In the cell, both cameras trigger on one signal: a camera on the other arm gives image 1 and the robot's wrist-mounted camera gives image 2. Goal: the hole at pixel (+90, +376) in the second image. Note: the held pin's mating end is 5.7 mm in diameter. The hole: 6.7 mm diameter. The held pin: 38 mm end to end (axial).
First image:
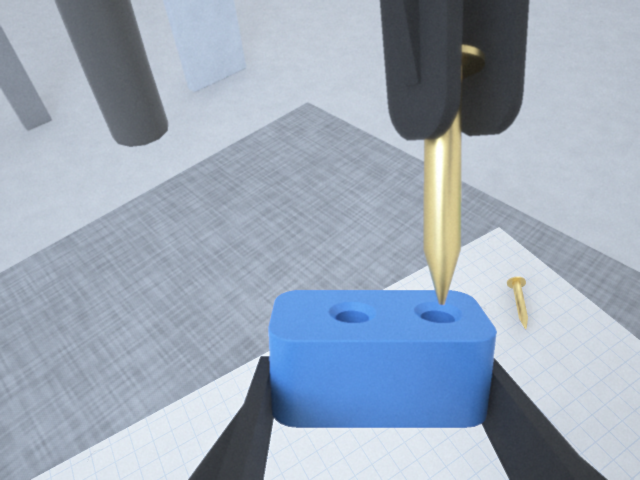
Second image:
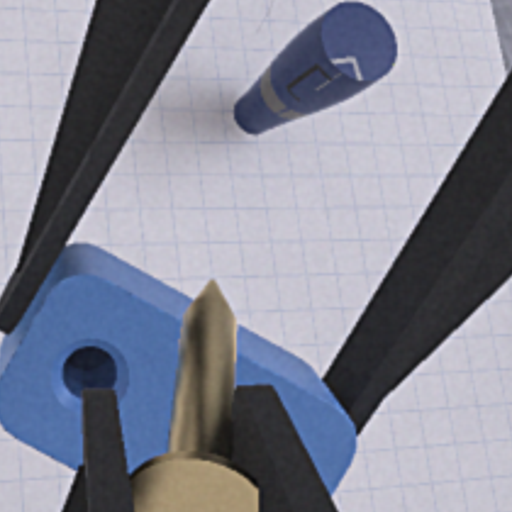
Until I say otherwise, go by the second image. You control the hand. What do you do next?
Tilt the held pin's back end 14.7 degrees to the right and 13.0 degrees nearer to the camera, pivoting on its leading end. Shift the held pin 16.6 mm to the left and 9.4 mm further from the camera. Then guide it straight in.
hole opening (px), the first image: x=438, y=311
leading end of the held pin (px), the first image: x=441, y=304
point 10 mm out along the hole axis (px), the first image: x=441, y=264
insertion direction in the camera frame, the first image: [0.00, 0.95, 0.30]
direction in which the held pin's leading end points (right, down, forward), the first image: [-0.01, 1.00, -0.03]
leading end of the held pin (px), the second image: x=212, y=282
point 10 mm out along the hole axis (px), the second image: x=93, y=406
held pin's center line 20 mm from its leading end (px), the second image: x=204, y=390
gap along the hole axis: 10.5 mm
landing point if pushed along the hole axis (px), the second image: x=199, y=260
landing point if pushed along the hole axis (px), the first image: x=436, y=364
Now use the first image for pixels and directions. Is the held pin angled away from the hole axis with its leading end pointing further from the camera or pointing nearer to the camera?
nearer
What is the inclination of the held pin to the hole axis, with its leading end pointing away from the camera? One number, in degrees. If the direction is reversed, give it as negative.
-19.1
